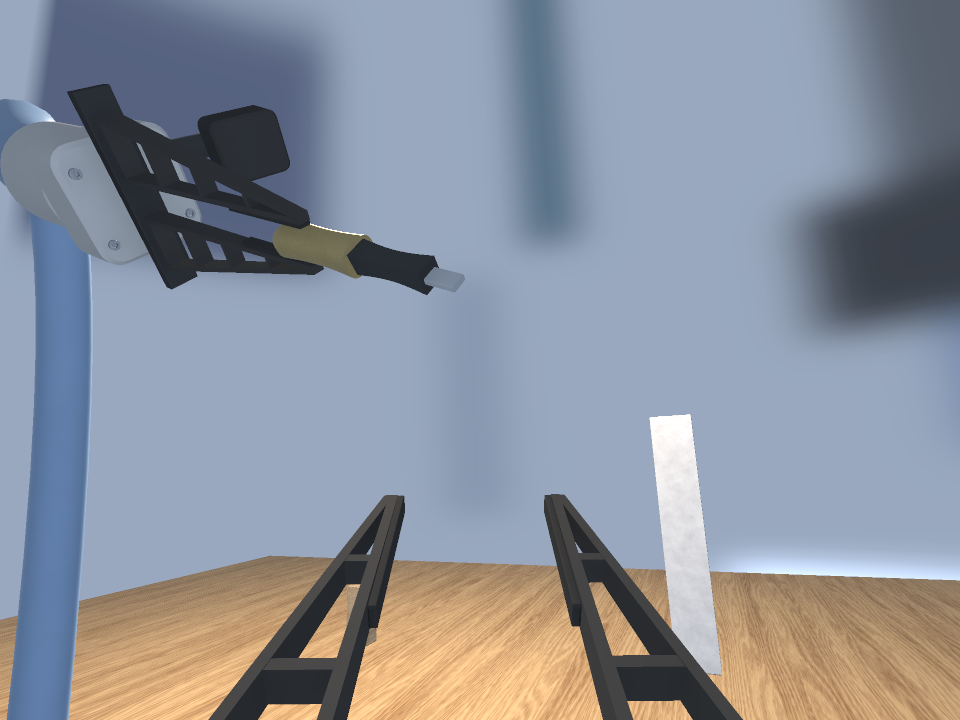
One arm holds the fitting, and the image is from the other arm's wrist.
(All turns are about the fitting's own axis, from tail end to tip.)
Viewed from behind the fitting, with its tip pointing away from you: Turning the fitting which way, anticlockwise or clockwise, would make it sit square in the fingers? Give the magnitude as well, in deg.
Anticlockwise, 15°
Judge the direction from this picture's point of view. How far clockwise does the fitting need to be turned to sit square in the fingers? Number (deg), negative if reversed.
15
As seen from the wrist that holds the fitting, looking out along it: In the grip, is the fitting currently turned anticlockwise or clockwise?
Clockwise
